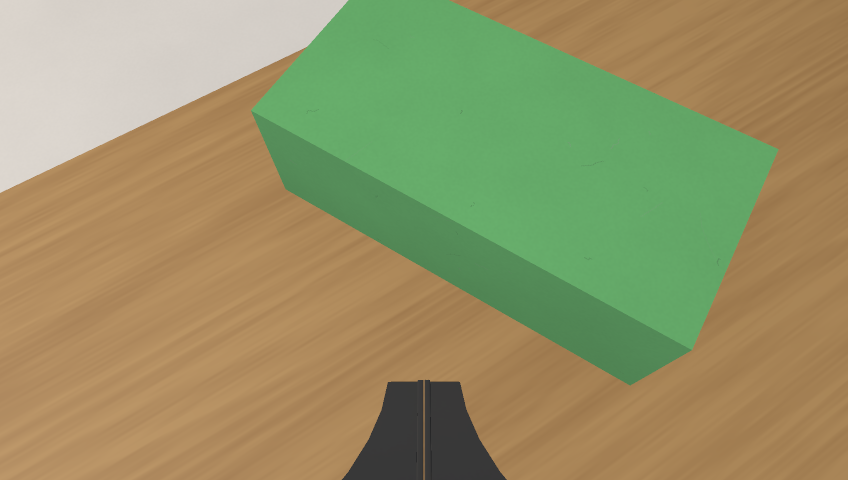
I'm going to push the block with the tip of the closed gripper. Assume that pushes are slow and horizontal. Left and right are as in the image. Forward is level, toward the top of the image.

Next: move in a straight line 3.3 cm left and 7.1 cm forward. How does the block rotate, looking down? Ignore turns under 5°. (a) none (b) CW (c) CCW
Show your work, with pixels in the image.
The push goes from [423, 390] to [300, 120].
In the image, it goes mostly up.
The center of mass is at [500, 171]. Projected to the push's height, it's at [499, 178].
The push's line passes left of the center of mass.
Pushing up, left of the center of mass, turns it clockwise.
Answer: b

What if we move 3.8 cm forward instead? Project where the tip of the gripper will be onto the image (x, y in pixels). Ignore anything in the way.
[423, 230]
